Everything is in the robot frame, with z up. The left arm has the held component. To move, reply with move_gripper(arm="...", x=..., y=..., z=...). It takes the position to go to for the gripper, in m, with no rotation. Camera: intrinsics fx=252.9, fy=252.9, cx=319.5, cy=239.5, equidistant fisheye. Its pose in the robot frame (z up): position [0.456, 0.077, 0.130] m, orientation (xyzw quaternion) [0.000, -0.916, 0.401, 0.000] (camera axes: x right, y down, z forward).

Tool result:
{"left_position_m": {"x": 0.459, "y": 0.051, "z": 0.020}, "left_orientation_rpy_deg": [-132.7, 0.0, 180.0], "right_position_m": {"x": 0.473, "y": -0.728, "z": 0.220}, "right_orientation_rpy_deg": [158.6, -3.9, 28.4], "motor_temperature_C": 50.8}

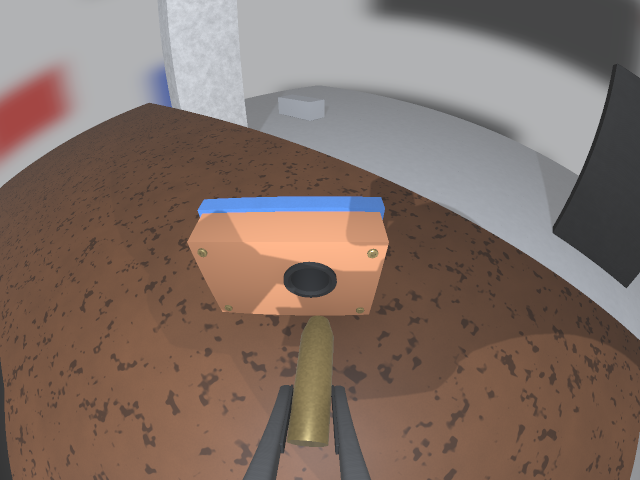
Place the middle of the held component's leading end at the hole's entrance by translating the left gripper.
move_gripper(arm="left", x=0.463, y=0.047, z=0.047)
